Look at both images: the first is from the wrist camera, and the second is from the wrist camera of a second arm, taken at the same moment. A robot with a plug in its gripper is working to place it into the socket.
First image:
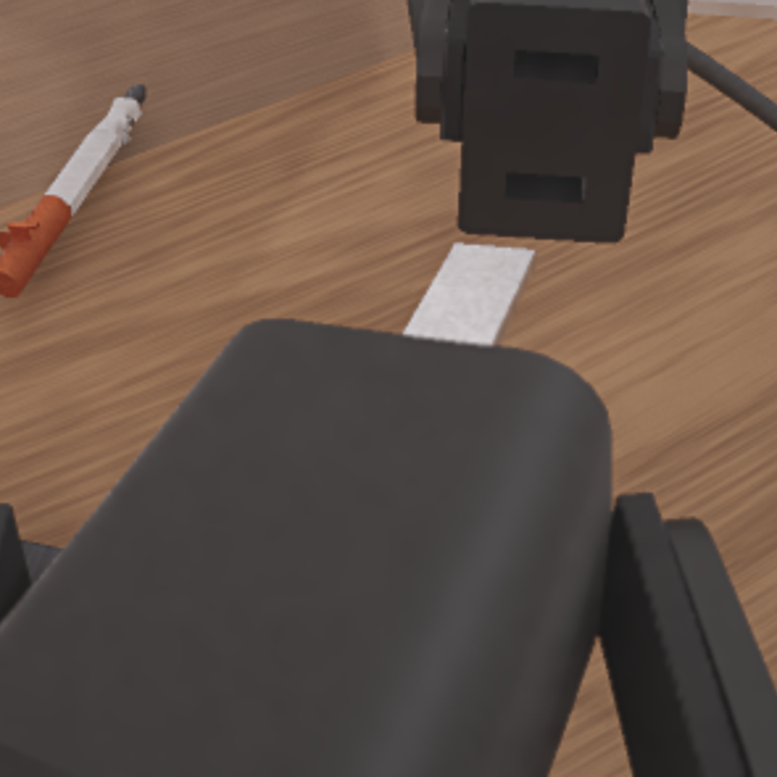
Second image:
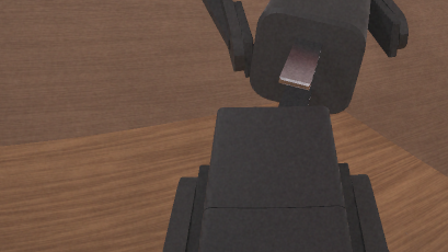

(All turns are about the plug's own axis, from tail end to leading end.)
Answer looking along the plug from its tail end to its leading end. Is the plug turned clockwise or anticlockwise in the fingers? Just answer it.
anticlockwise
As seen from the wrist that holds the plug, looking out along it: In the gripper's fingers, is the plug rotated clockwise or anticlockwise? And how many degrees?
10 deg anticlockwise
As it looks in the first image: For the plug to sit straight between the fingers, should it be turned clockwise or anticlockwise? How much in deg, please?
10 deg clockwise
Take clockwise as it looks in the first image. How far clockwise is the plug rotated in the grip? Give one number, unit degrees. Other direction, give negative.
-10
